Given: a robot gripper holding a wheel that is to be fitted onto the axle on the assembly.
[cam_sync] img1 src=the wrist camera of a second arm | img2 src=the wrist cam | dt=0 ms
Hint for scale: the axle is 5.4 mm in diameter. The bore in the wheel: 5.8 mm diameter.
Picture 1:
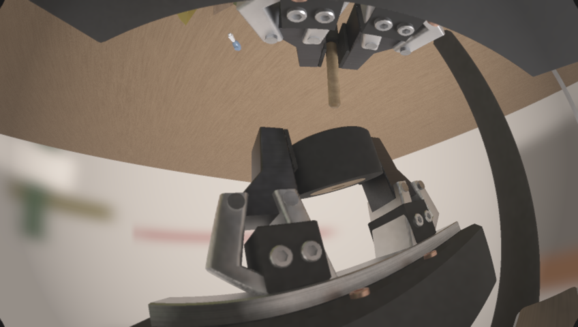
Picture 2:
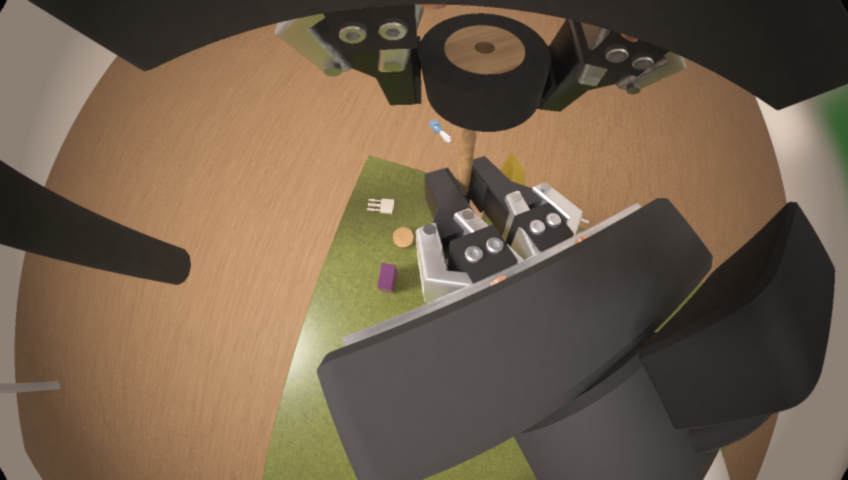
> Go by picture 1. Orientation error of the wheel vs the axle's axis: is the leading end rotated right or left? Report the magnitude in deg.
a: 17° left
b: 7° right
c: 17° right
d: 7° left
a
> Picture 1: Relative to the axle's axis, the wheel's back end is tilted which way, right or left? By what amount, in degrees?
Right, 17°
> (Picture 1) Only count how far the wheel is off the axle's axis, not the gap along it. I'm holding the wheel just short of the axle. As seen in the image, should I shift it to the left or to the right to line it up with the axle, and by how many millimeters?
To the right, 4 mm
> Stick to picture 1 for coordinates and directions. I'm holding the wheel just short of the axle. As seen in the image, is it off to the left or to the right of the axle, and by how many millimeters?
To the left, 4 mm
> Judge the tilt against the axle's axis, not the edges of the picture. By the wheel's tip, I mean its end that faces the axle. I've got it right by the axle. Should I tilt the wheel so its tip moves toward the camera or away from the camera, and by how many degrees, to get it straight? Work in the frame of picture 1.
Tip toward the camera, 12°
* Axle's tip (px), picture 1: (334, 107)
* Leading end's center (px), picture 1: (325, 146)
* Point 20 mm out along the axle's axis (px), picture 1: (335, 153)
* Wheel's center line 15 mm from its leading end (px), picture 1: (336, 180)
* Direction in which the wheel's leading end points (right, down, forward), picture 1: [-0.24, -0.94, 0.25]
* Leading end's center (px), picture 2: (483, 87)
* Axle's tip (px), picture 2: (469, 130)
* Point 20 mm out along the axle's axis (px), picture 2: (474, 81)
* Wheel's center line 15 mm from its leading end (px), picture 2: (484, 54)
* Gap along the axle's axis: 17 mm
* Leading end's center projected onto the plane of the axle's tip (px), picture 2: (478, 127)
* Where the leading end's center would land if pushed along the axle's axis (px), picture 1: (325, 107)
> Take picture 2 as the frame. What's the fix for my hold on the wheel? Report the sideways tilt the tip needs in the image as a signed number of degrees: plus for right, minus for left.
-3°
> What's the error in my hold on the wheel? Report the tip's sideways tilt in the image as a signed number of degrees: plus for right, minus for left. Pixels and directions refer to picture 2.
3°
